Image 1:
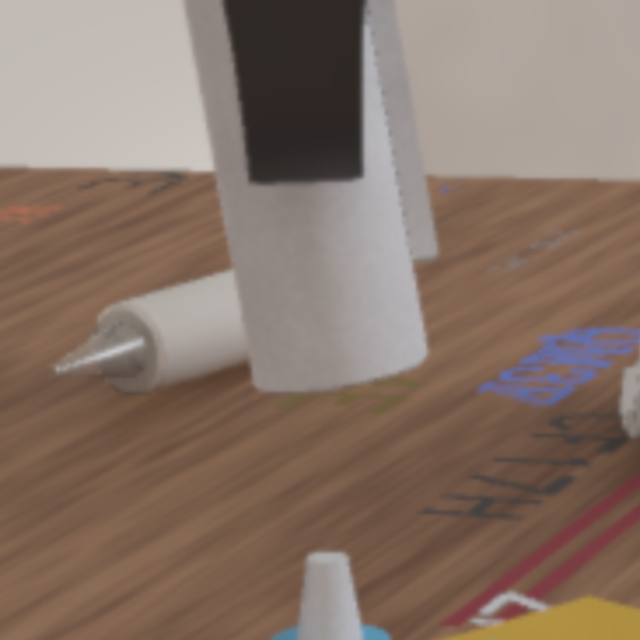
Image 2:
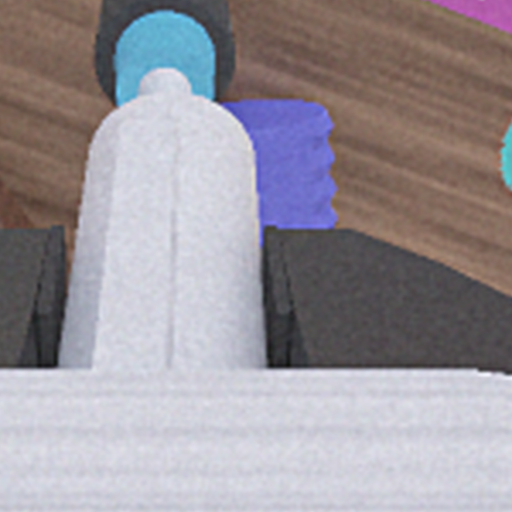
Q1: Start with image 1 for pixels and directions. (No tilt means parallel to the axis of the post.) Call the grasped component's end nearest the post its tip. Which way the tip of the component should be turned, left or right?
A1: It should be turned to the left.

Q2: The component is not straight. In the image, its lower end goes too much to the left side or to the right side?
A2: right

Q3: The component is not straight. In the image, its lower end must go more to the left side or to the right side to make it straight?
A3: left

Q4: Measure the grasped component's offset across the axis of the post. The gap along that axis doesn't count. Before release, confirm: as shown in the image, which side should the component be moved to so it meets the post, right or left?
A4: Left

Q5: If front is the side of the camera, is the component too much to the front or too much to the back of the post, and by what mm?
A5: Too much to the front, 0.7 mm.

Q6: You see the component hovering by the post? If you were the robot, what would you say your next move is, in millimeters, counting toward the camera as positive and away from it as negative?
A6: -0.7 mm
